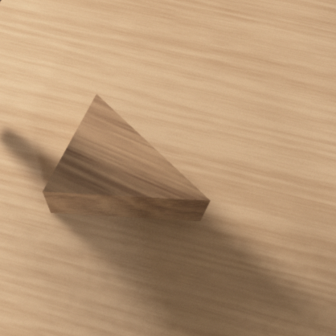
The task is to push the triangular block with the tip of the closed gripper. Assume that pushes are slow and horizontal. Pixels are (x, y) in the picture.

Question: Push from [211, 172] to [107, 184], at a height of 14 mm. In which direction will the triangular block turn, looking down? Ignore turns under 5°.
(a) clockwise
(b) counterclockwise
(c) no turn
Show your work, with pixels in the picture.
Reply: In the picture, it goes mostly left.
The center of mass is at [115, 172].
The push's line passes below the center of mass.
Pushing left, below the center of mass, turns it clockwise.
Answer: a
